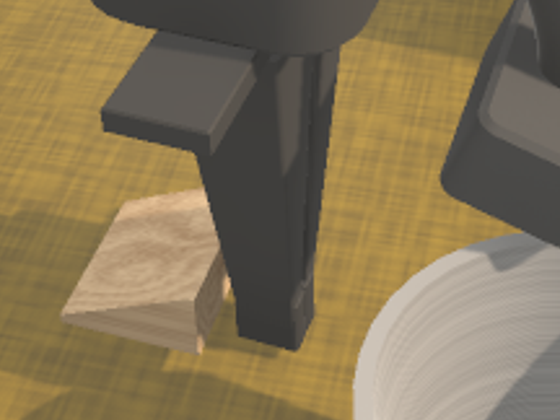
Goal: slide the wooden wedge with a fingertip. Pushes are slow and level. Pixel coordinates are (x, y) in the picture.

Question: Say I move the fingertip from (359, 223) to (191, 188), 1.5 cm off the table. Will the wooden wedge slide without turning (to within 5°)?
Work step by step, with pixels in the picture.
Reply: In the picture, it goes mostly left.
The center of mass is at (175, 263). Projected to the push's height, it's at (173, 245).
The push's line passes above the center of mass.
Pushing left, above the center of mass, turns it counterclockwise.
Answer: No.
